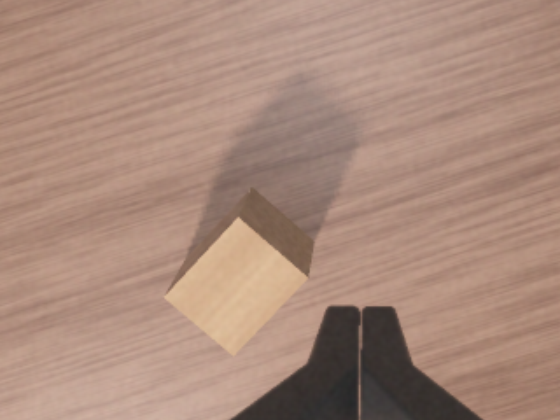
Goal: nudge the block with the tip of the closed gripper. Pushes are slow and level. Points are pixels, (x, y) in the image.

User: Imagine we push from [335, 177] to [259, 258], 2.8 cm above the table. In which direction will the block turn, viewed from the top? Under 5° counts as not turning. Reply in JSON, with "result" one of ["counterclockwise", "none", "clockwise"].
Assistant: {"result": "none"}
